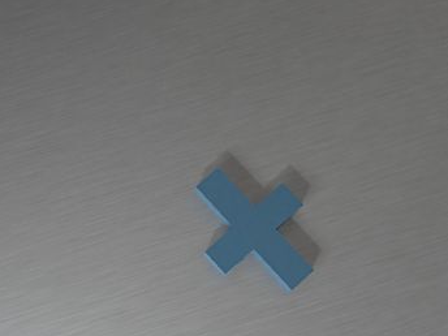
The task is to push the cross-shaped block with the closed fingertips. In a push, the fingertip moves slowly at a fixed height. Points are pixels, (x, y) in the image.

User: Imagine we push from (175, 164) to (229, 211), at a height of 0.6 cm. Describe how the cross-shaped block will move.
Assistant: It slides along with almost no turn.
